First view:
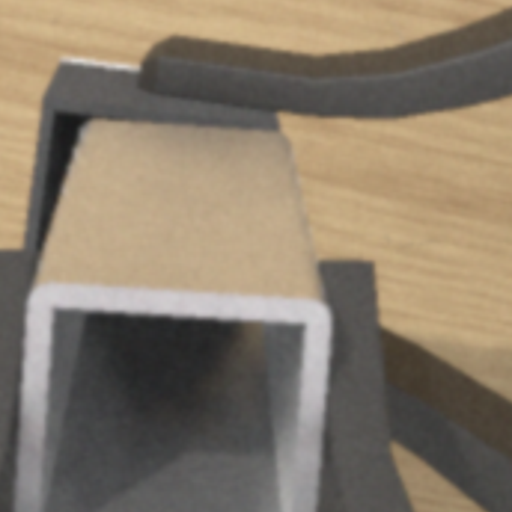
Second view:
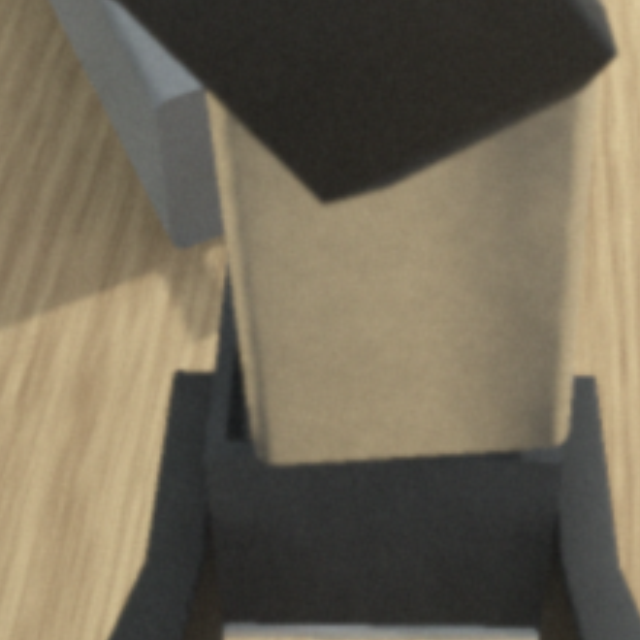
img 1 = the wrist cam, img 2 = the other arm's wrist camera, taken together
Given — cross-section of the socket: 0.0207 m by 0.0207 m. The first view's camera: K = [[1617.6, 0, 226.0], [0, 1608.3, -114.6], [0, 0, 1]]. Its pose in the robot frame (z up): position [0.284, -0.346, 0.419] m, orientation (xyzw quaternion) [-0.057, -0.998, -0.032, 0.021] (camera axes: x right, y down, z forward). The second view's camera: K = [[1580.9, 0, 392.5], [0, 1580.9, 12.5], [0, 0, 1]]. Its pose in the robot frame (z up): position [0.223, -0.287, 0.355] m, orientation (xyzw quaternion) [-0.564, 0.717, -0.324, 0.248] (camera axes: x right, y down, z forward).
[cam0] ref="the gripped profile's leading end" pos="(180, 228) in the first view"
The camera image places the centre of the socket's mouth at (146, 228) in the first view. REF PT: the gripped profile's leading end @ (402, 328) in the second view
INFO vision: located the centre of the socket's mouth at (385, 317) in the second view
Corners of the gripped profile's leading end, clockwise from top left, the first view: (82, 118), (293, 133), (277, 336), (68, 323)
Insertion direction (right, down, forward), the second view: [-0.01, 0.76, 0.65]
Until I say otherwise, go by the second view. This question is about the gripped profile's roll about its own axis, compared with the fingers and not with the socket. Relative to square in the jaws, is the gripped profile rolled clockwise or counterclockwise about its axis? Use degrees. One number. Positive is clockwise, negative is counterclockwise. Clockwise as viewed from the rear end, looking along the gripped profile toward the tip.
1.9
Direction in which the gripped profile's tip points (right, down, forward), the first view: [-0.01, -0.09, 1.00]
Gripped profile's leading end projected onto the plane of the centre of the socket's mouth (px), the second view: (402, 354)
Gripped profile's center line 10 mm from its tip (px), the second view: (400, 228)
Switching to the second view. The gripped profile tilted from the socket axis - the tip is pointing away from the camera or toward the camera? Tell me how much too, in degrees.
0.0 degrees
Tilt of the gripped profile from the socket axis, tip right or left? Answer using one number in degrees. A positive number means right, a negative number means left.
1.8
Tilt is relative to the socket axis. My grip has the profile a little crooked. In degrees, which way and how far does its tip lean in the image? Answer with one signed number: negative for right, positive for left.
-1.8°
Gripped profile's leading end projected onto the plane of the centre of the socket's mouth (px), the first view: (180, 220)
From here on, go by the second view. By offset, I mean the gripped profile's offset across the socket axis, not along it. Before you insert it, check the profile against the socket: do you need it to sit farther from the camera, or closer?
Farther
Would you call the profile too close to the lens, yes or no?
Yes
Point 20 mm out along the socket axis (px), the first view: (138, 291)
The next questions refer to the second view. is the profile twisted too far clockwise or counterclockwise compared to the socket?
counterclockwise
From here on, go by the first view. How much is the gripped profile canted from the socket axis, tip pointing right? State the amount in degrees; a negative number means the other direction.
0.1
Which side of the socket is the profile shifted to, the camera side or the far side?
The camera side, 1 mm.
